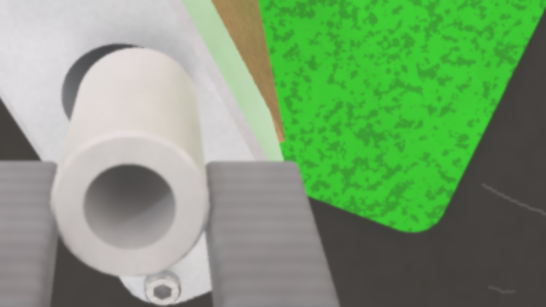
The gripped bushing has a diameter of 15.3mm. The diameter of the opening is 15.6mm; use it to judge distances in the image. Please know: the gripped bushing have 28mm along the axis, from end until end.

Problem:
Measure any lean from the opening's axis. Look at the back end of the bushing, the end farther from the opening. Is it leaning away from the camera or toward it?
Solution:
Toward it
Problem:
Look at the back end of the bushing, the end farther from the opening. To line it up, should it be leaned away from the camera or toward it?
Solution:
Away
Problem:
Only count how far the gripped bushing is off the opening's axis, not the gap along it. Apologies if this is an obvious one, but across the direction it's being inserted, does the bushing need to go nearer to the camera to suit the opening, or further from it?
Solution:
further
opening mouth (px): [120, 96]
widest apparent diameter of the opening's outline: 118 px
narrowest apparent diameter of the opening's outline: 103 px
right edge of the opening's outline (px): [179, 96]
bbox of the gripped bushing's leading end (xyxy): [77, 48, 197, 161]
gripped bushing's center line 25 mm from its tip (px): [130, 193]
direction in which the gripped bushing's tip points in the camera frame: [0.03, -0.22, 0.98]
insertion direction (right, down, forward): [0.00, -0.39, 0.92]
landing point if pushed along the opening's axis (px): [136, 89]
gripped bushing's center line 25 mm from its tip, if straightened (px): [138, 234]
